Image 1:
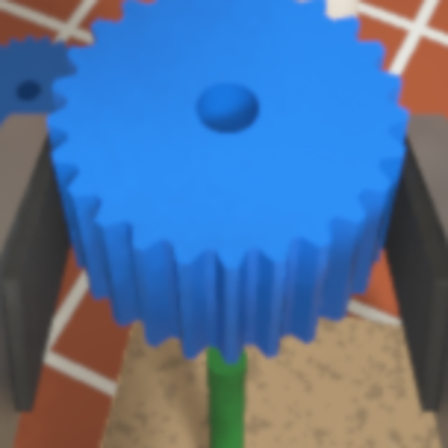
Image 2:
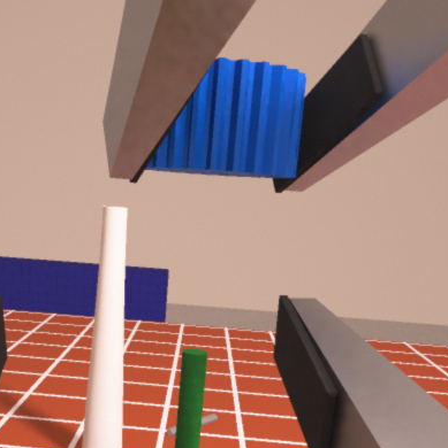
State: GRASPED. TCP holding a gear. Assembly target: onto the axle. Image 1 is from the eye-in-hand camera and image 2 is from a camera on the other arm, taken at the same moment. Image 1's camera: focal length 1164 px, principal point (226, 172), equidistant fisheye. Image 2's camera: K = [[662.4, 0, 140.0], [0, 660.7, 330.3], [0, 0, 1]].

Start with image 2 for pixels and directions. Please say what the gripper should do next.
Move the gear 1 mm to the left and 2 mm further from the camera. Then push it straight on.
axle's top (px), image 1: (226, 356)
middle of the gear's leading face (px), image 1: (227, 218)
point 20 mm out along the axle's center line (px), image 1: (226, 295)
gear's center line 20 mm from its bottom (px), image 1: (227, 117)
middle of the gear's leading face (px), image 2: (214, 172)
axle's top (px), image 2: (195, 351)
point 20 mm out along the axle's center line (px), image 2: (201, 271)
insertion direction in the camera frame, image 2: [-0.06, 0.98, 0.21]
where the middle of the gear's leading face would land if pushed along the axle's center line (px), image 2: (198, 353)
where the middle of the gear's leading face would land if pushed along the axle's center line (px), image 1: (227, 368)
